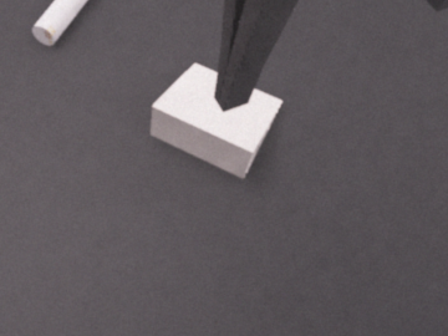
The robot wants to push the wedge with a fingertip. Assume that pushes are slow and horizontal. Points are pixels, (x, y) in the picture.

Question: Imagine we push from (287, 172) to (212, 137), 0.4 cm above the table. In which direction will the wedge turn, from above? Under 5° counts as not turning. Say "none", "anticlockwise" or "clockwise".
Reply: clockwise
